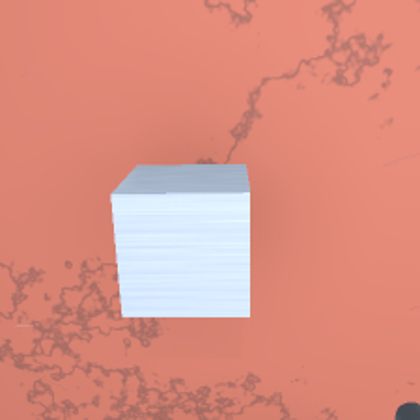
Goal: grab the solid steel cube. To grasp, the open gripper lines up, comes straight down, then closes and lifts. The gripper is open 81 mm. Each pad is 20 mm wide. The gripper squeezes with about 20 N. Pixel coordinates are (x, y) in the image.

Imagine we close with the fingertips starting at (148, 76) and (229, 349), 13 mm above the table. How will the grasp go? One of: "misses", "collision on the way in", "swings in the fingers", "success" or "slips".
success
